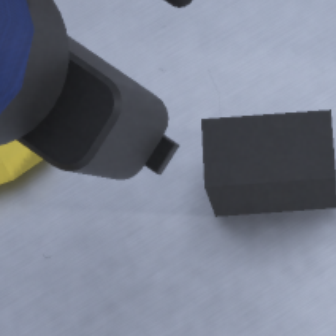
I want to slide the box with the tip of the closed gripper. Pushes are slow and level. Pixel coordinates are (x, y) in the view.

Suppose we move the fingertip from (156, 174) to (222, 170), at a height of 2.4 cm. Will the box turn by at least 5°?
No.
